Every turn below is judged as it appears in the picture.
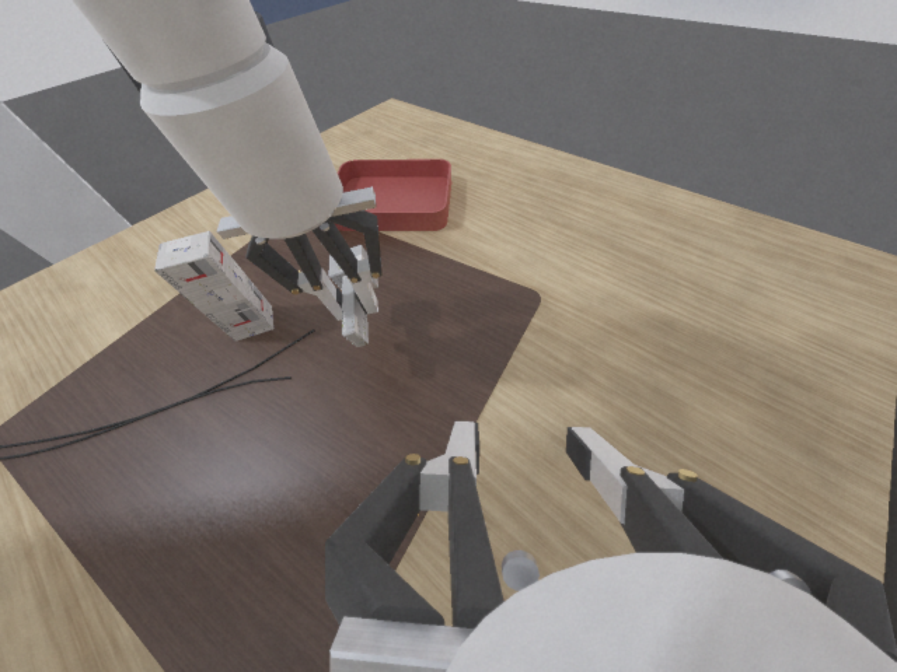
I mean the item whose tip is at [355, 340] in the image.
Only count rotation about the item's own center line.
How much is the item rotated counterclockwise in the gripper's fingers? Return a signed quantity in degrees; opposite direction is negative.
9.1
